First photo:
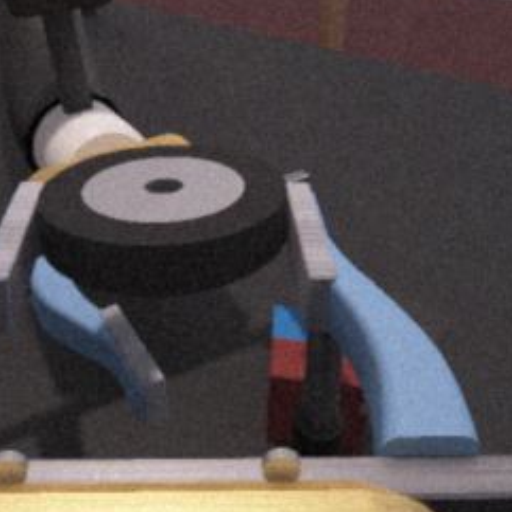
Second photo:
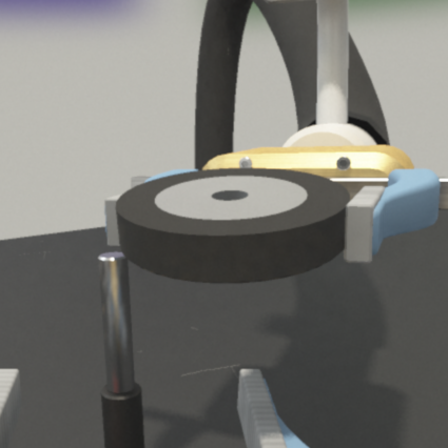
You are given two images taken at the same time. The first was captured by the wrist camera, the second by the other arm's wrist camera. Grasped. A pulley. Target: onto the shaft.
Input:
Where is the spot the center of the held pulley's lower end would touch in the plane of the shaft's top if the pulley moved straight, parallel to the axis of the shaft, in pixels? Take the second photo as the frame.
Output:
(231, 269)

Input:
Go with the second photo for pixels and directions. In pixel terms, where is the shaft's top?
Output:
(112, 255)

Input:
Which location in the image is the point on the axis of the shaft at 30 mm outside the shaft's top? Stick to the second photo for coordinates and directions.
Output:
(106, 149)

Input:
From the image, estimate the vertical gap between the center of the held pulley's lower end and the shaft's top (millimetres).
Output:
8.2

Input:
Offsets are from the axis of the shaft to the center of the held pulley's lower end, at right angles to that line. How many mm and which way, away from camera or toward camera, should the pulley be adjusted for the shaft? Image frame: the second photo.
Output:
21.1 mm away from the camera.

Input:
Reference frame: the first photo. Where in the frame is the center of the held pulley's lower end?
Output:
(165, 230)

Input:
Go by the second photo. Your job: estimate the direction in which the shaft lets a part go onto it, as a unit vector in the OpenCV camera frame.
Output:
[0.04, 0.97, 0.22]

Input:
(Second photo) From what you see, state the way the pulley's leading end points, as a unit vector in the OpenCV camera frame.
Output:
[0.07, 0.93, 0.37]

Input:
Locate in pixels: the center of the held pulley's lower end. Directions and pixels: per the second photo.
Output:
(230, 237)

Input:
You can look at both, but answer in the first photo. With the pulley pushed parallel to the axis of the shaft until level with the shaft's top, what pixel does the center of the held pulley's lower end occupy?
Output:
(165, 260)

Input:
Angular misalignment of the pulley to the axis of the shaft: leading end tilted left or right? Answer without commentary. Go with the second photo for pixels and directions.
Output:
Right

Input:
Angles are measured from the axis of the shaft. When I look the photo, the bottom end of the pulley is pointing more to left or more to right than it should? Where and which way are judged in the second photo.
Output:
right

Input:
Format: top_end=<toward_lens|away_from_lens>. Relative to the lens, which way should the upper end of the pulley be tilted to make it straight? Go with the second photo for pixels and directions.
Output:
top_end=away_from_lens

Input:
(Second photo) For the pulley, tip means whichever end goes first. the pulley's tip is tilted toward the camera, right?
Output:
no

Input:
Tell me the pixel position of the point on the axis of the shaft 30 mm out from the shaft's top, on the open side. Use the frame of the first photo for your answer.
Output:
(343, 158)

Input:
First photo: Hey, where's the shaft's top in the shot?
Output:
(332, 276)

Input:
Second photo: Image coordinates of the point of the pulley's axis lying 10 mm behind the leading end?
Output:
(229, 198)

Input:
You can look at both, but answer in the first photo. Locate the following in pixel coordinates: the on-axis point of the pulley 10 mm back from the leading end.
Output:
(163, 189)

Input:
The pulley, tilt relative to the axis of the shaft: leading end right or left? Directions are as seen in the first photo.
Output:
Right
